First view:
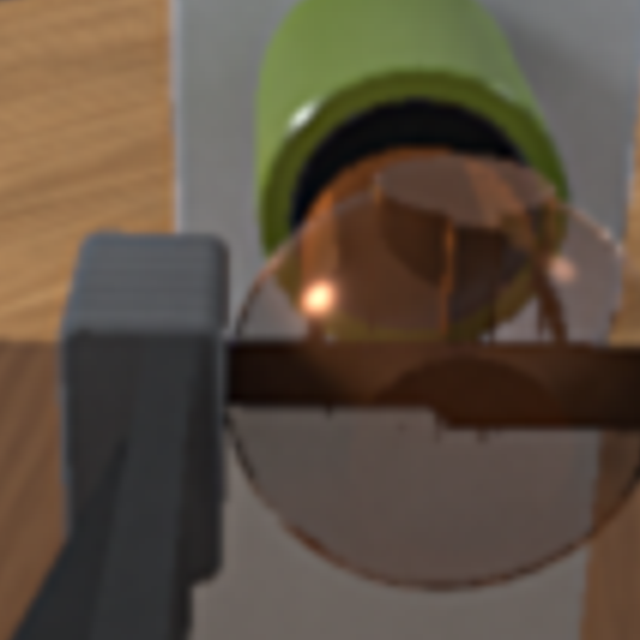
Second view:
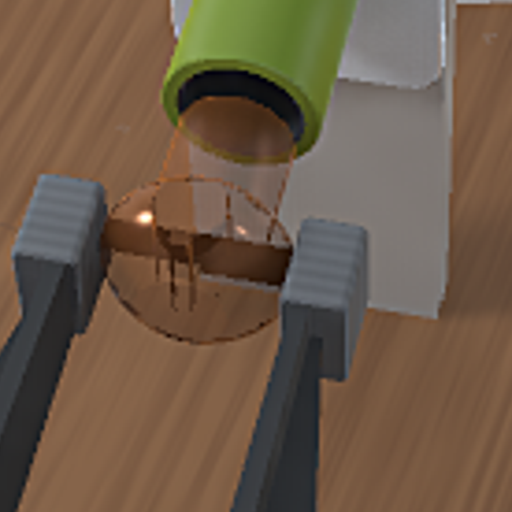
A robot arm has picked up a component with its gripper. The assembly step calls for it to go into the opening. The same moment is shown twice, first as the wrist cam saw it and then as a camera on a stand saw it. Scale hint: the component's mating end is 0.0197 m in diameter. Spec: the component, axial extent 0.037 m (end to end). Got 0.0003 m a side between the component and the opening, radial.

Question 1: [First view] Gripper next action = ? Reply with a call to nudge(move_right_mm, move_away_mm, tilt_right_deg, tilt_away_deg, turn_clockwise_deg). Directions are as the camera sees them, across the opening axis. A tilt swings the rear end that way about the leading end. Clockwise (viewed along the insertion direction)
nudge(0.5, -2.5, 0, 1, 0)
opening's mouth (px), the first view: [413, 217]
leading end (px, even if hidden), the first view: [416, 255]
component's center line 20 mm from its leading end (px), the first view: [437, 351]
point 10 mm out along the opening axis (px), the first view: [423, 261]
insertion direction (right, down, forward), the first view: [-0.01, -0.44, 0.90]
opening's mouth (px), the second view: [240, 113]
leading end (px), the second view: [238, 135]
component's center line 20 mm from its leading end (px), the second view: [208, 228]
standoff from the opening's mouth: 2 mm
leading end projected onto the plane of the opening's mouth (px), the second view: [241, 123]
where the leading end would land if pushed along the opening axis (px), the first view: [413, 244]
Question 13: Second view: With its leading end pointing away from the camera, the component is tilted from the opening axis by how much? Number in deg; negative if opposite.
1
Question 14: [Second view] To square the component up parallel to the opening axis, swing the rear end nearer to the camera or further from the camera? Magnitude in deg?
1° further
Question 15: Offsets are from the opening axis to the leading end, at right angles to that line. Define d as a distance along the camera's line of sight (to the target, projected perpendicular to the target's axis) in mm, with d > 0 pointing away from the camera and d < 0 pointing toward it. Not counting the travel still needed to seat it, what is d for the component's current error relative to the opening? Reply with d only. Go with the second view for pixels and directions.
2
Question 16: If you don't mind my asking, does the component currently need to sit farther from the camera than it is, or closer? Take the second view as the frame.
closer
